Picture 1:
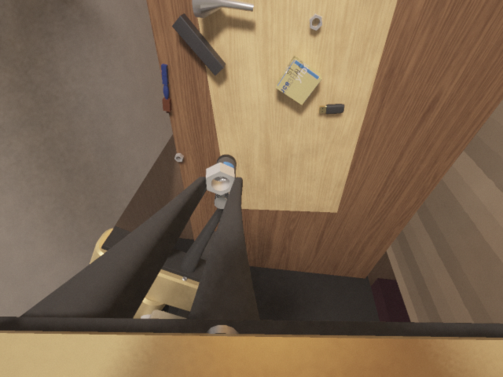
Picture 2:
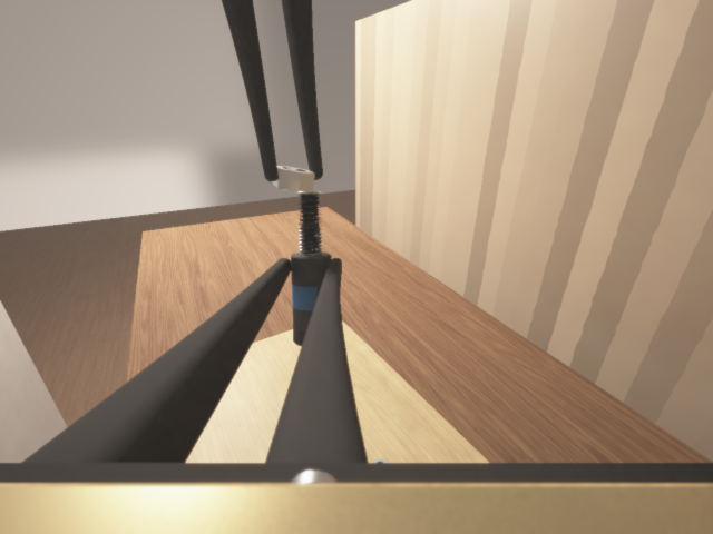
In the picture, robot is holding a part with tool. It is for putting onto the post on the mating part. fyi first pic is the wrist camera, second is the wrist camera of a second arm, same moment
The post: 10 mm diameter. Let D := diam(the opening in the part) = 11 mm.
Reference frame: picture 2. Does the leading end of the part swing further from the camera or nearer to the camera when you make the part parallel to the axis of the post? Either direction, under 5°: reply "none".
nearer

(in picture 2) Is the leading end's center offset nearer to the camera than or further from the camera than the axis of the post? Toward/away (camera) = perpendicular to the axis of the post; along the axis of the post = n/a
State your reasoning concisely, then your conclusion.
Picture 2: leading end at [292, 188], post at [309, 192]
Picture 1: leading end at [220, 174], post at [221, 203]
Let g be the gap along the axis, d the offset away from picture 2's camera, and s the offset to the right in picture 2
s ≈ -7.0 mm
In picture 2 it looks 1.6 mm out along the axis: 1.0 g - 0.02 d = 1.6
In picture 1 it looks -17.1 mm out along the axis: 0.55 g - 0.82 d + 0.16 s = -17.1
Solving: g = 2.0 mm, d = 20.8 mm
Answer: further

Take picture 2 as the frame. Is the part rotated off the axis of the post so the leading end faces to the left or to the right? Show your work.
Leading end at [292, 188]
10 mm back along its center line: [295, 166]
If it were straight, that would be at [291, 165]
The difference has a component of 3.3 px to the right
At about 2.26 px/mm, that's 3.3 / 2.26 = 1.5 mm
Its rear end leans asin(1.5 / 10) = 9° that way, so its leading end points to the left
Answer: left

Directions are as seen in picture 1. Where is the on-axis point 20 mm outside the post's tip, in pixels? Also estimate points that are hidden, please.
[219, 222]

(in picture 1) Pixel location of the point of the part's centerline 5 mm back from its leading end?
[220, 179]

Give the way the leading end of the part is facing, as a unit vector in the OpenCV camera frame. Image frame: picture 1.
[-0.12, -0.68, 0.72]

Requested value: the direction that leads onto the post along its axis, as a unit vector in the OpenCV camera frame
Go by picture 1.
[-0.05, -0.51, 0.86]

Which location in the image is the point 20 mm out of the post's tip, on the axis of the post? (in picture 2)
[308, 140]

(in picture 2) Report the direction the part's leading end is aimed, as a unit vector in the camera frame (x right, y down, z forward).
[-0.18, 0.92, 0.34]

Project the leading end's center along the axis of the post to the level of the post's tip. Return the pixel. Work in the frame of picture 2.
[292, 193]

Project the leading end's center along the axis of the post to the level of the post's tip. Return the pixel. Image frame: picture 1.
[220, 172]
